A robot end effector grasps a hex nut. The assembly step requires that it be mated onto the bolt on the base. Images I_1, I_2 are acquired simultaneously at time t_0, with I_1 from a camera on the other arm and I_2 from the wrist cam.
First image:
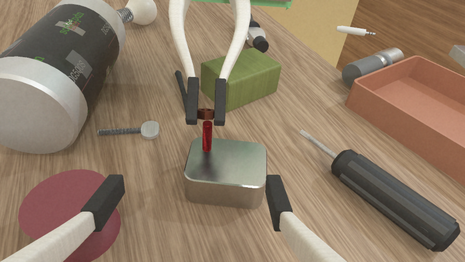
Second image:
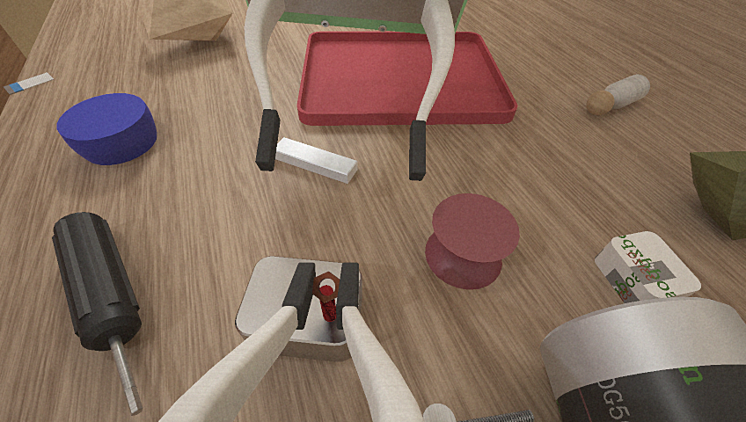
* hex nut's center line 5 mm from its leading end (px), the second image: [326, 287]
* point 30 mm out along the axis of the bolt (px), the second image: [317, 247]
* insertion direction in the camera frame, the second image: [-0.02, 0.64, 0.77]
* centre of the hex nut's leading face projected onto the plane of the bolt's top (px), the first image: [205, 123]
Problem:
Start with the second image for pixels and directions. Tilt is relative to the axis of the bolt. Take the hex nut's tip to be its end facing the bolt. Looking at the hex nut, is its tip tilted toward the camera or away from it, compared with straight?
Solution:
away
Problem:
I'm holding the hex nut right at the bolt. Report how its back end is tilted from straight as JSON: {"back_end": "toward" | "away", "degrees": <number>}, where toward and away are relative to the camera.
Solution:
{"back_end": "toward", "degrees": 26}
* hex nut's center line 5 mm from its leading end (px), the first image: [206, 110]
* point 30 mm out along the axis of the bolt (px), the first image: [208, 80]
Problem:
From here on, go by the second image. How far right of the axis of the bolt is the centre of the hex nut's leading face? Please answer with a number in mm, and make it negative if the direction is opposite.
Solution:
+1.1
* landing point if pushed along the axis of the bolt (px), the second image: [328, 291]
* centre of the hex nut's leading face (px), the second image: [328, 287]
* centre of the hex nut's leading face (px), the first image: [205, 118]
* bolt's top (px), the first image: [207, 123]
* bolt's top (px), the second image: [325, 291]
